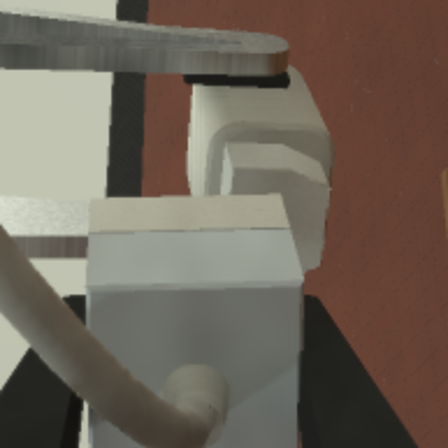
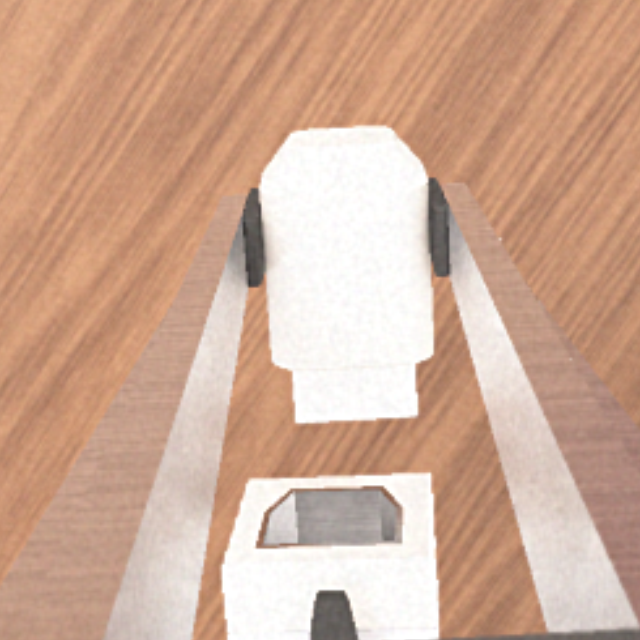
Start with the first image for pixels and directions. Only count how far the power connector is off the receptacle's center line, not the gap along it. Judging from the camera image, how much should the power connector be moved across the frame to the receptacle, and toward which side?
14.2 mm toward the left

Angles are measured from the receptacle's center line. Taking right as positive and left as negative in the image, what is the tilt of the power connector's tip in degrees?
2°

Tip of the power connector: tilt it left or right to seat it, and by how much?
Left by 2°

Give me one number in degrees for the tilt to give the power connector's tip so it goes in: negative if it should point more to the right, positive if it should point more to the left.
+2°

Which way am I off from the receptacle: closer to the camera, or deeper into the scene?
Closer to the camera.

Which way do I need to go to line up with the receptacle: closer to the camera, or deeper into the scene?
Deeper into the scene.
